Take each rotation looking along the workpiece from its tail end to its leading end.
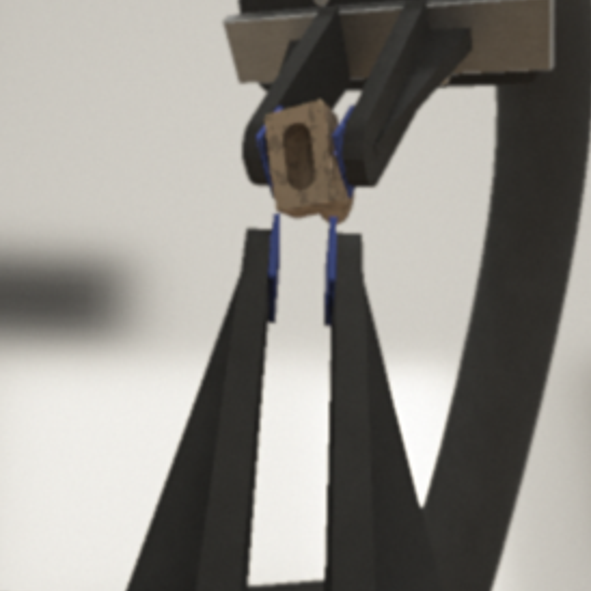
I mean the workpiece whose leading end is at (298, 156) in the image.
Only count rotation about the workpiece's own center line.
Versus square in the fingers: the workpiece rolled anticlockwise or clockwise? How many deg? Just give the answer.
13 degrees clockwise
